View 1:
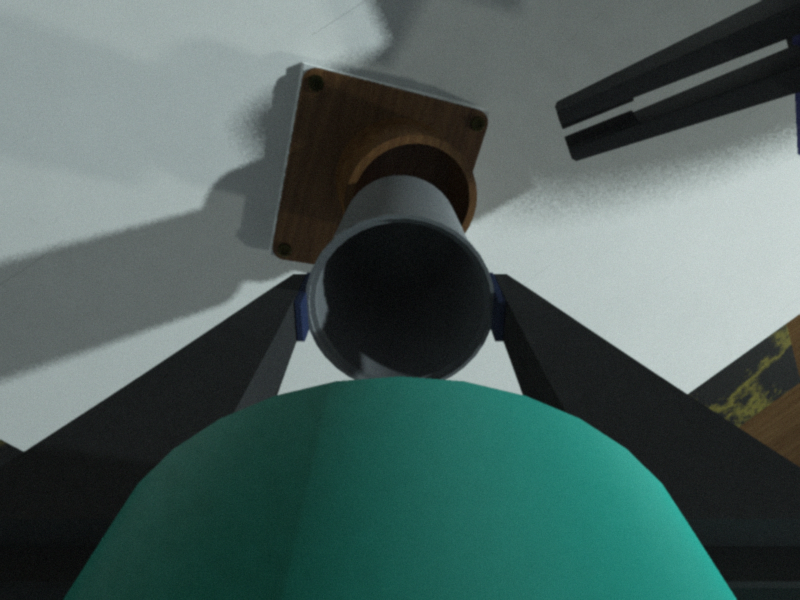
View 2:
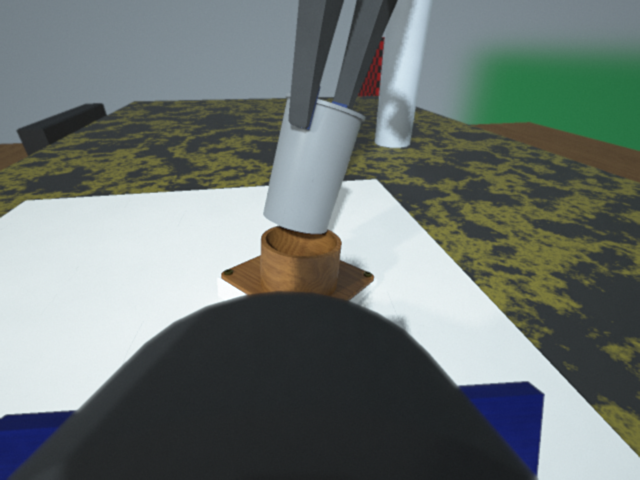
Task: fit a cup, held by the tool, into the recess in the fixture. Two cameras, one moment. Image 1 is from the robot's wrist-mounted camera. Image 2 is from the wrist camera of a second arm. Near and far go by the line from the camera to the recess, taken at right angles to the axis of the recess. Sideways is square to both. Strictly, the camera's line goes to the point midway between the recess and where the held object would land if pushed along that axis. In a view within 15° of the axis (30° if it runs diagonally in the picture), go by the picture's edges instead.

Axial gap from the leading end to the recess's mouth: 9.0 mm
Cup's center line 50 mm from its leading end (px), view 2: (314, 148)
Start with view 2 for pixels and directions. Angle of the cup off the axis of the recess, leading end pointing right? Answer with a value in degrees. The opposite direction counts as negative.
-11
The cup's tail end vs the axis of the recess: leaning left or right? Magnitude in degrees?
Right, 11°
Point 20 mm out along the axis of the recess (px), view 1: (423, 221)
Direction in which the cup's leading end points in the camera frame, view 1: [0.00, -0.37, 0.93]
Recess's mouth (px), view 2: (301, 239)
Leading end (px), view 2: (295, 221)
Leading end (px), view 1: (399, 233)
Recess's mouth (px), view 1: (411, 204)
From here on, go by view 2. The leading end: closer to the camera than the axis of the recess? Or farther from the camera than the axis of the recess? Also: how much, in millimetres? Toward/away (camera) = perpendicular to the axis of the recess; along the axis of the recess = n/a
Farther, 9.6 mm
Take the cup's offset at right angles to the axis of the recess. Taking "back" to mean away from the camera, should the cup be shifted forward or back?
forward
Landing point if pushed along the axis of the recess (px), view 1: (395, 225)
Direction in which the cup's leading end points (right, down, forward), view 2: [-0.27, 0.92, 0.29]
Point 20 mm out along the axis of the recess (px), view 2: (303, 211)
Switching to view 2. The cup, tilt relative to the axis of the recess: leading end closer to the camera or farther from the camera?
Closer
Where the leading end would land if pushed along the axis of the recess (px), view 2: (294, 232)
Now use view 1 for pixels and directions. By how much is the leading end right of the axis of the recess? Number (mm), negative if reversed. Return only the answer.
-9.9
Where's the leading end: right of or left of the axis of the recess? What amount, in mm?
Left, 9.9 mm
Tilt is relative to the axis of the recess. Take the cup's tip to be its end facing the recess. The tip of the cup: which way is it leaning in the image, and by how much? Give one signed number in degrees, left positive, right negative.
-6°
